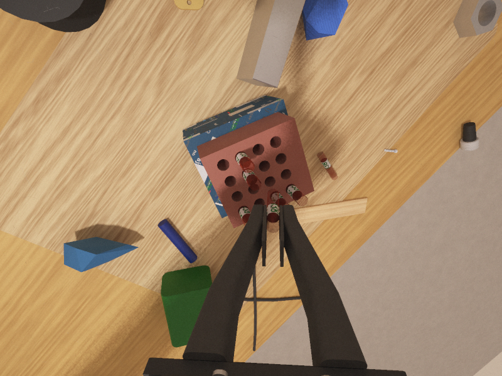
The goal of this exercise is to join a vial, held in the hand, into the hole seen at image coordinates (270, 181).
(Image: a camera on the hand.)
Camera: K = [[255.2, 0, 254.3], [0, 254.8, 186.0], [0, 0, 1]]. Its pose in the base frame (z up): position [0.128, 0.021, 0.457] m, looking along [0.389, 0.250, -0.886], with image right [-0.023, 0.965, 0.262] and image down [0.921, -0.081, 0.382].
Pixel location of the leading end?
[273, 193]
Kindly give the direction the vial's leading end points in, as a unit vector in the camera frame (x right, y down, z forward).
[0.06, -0.50, 0.87]
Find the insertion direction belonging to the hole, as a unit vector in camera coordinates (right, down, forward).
[-0.26, -0.38, 0.89]
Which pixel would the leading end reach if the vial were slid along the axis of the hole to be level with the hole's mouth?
[268, 187]
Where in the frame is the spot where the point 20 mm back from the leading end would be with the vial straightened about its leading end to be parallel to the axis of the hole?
[282, 204]
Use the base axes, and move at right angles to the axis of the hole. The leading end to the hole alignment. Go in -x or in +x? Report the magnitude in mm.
-x, 5.5 mm
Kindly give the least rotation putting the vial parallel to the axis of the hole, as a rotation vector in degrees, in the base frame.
[-19, -7, 0]
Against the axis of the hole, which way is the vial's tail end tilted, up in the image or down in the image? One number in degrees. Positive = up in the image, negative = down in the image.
-6
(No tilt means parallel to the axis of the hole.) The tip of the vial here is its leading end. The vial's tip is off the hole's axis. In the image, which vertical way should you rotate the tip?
Down
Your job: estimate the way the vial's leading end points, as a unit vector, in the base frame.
[-0.12, 0.32, -0.94]
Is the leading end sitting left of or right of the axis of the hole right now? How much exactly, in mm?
left, 0.8 mm
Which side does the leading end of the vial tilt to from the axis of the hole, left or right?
right
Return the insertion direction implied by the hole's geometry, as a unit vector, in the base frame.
[0.00, 0.00, -1.00]
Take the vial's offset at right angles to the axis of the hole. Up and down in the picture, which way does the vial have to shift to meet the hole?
Up
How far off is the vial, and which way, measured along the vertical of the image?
5.5 mm toward the bottom
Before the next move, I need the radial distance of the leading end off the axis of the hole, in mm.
5.6 mm
